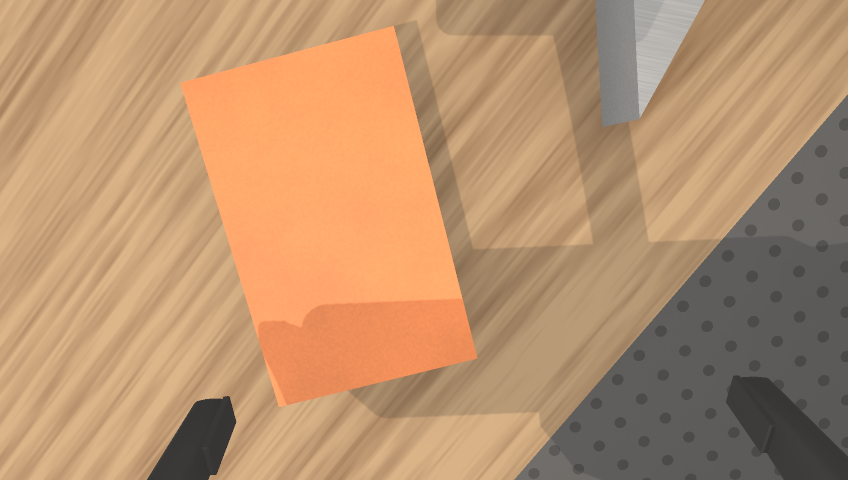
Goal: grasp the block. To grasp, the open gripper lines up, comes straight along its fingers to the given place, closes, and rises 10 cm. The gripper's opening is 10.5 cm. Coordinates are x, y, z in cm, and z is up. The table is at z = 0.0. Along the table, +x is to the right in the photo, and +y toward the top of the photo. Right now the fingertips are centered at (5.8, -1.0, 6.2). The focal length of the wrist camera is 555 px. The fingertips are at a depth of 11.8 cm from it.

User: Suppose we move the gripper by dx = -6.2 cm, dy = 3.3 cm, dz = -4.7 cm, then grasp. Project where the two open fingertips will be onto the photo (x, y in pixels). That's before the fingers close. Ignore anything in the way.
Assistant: (68, 229) and (433, 213)

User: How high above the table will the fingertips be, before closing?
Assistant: 1.5 cm

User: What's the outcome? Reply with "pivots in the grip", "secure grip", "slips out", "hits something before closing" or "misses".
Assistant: hits something before closing

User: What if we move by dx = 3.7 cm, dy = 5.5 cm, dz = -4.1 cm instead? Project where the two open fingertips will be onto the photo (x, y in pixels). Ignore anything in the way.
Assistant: (411, 152) and (797, 136)

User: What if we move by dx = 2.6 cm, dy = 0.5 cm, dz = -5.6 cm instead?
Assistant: (377, 317) and (716, 303)

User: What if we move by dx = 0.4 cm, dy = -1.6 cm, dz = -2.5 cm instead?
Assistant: (284, 425) and (688, 409)

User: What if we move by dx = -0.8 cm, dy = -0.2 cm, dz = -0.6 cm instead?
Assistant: (206, 403) and (676, 384)

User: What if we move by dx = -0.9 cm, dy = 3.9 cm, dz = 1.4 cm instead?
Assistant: (145, 237) and (738, 212)
